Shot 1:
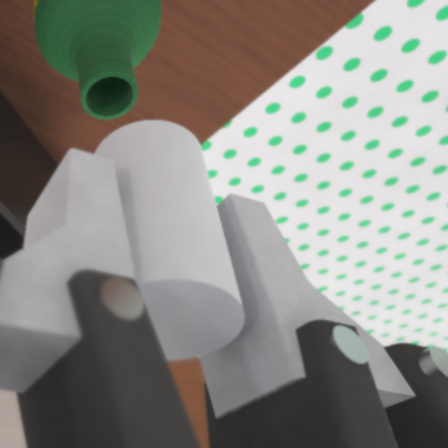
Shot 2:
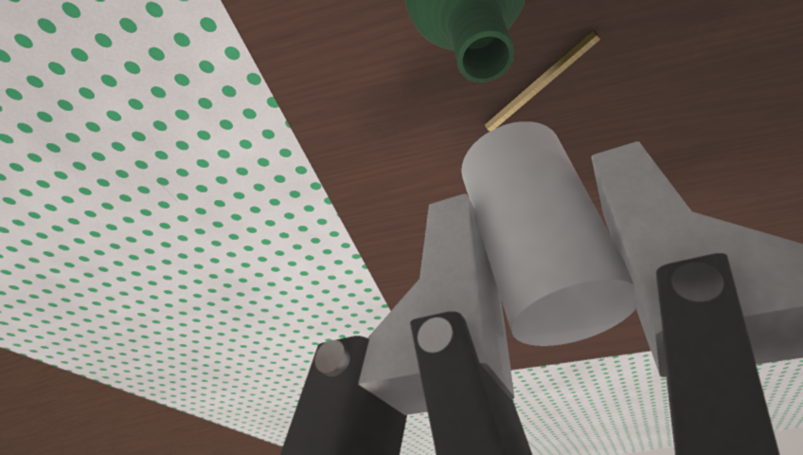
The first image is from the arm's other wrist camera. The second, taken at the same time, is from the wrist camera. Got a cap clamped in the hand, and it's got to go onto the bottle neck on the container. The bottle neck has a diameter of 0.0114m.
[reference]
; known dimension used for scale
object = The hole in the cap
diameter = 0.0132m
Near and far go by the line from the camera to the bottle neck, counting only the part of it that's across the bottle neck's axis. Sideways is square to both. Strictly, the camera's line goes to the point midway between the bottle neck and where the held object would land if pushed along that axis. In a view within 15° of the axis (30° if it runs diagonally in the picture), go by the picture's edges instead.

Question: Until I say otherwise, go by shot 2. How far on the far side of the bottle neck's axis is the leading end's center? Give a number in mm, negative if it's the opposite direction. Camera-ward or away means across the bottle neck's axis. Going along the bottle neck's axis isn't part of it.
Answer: 4.9
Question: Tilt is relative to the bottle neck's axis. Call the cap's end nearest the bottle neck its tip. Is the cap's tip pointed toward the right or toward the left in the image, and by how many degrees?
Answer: Toward the left, 5°
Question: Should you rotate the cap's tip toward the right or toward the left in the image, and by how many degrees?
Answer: Toward the right, 5°
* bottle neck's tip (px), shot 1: [109, 97]
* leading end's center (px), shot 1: [145, 164]
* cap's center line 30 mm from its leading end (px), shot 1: [166, 317]
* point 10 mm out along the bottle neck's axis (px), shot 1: [114, 128]
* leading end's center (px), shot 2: [510, 160]
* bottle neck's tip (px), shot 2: [485, 58]
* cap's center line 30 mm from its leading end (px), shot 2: [572, 310]
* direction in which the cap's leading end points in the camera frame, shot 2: [-0.14, -0.76, 0.63]
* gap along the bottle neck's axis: 24.5 mm
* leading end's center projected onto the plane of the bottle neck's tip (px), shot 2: [487, 79]
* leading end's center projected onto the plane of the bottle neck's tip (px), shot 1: [127, 79]
